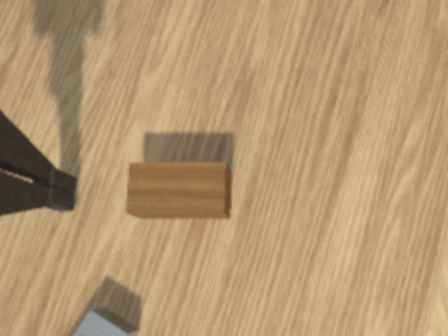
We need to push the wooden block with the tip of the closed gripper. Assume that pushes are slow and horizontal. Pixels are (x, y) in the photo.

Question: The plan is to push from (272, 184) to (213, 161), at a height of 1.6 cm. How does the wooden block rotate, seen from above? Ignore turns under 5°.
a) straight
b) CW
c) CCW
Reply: c
